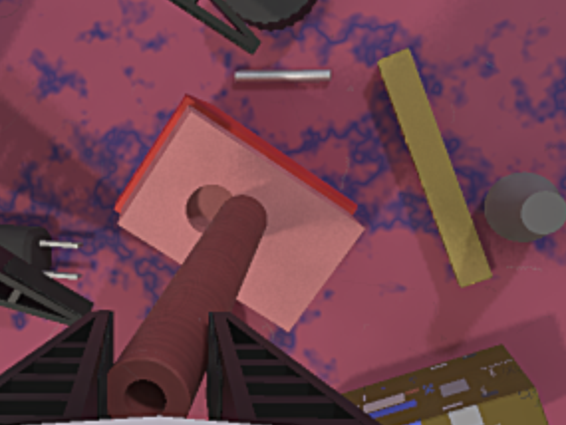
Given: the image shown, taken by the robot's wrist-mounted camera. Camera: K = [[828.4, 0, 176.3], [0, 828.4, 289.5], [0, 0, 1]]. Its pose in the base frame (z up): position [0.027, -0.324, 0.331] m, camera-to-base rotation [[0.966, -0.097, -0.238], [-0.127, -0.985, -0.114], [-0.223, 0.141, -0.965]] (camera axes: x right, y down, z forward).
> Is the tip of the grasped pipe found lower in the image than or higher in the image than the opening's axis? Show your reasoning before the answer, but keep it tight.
Tip at (242, 219), opening at (211, 209)
Gap along the axis ≈ 2.9 mm
Pushed straight in, it lands at (241, 217)
Its miss has a component of 7.6 px toward the bottom of the picture
Scale that way ≈ 3.2 px/mm
Offset = 7.6 / 3.2 = 2.4 mm
Final answer: lower
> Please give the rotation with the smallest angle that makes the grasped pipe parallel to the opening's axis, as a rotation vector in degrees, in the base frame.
[0, 13, 2]
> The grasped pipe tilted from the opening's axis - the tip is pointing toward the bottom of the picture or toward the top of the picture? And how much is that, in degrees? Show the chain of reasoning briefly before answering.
Tip at (242, 219)
50 mm back along its center line: (215, 268)
If it were straight, that would be at (260, 263)
The difference has a component of 5.9 px toward the bottom of the picture
At about 3.89 px/mm, that's 5.9 / 3.89 = 1.5 mm
Its tail end leans asin(1.5 / 50) = 2° that way, so its tip points toward the top of the picture
Final answer: up, 2 deg
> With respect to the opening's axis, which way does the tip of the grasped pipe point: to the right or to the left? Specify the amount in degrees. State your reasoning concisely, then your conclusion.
Tip at (242, 219)
50 mm back along its center line: (215, 268)
If it were straight, that would be at (260, 263)
The difference has a component of 44.2 px to the left
At about 4.04 px/mm, that's 44.2 / 4.04 = 10.9 mm
Its tail end leans asin(10.9 / 50) = 13° that way, so its tip points to the right
Final answer: right, 13 deg
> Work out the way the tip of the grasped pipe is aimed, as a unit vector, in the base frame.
[0.01, 0.19, -0.98]
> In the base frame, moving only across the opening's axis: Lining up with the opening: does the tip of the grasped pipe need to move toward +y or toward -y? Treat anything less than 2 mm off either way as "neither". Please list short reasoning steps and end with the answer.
Move to the right ≈ -9.3 mm, along [0.96, -0.12, -0.24]
Move toward the bottom of the picture ≈ -2.4 mm, along [-0.16, -0.97, -0.16]
y: -9.3 × -0.12 + -2.4 × -0.97 = 3.4 mm
Final answer: +y
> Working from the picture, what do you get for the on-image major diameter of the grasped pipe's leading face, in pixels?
50 px
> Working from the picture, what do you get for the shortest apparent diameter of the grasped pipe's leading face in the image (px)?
48 px
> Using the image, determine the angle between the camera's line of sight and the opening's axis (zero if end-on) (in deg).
12 deg
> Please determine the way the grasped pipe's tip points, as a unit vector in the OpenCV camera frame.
[0.21, -0.32, 0.92]
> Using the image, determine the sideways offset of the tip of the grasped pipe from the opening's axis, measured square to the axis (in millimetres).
9.6 mm
